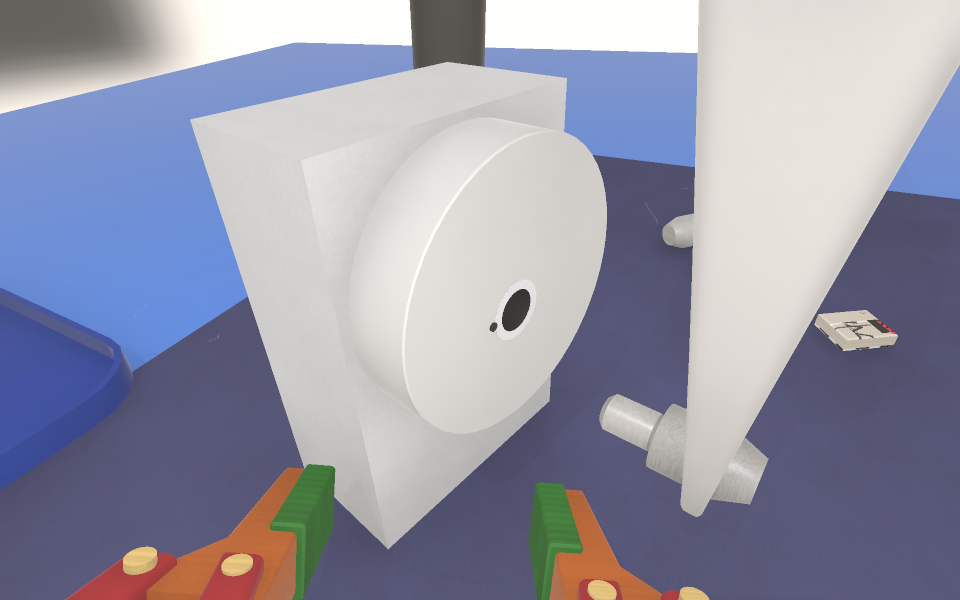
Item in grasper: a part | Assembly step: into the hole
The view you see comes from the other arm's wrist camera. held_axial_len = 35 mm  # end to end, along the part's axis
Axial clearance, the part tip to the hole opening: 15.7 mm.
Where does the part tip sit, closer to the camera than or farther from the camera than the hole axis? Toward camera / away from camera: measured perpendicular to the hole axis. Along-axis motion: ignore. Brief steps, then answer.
Tip at (605, 409), hole at (516, 310)
Gap along the axis ≈ 15.7 mm
Pushed straight in, it lands at (552, 380)
Its miss has a component of 63.3 px farther from the camera
Scale that way ≈ 1.95 px/mm
Offset = 63.3 / 1.95 = 32.5 mm
Answer: farther

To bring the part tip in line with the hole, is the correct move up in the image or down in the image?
up

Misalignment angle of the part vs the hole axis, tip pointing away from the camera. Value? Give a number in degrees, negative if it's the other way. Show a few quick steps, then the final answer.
Tip at (605, 409)
30 mm back along its center line: (733, 469)
If it were straight, that would be at (729, 475)
The difference has a component of 0.8 px farther from the camera
At about 0.53 px/mm, that's 0.8 / 0.53 = 1.5 mm
Its tail end leans asin(1.5 / 30) = 3° that way, so its tip points closer to the camera
Answer: -3
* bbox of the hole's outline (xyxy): [501, 288, 530, 331]
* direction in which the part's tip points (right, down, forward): [-0.79, -0.32, 0.53]
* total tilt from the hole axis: 4°
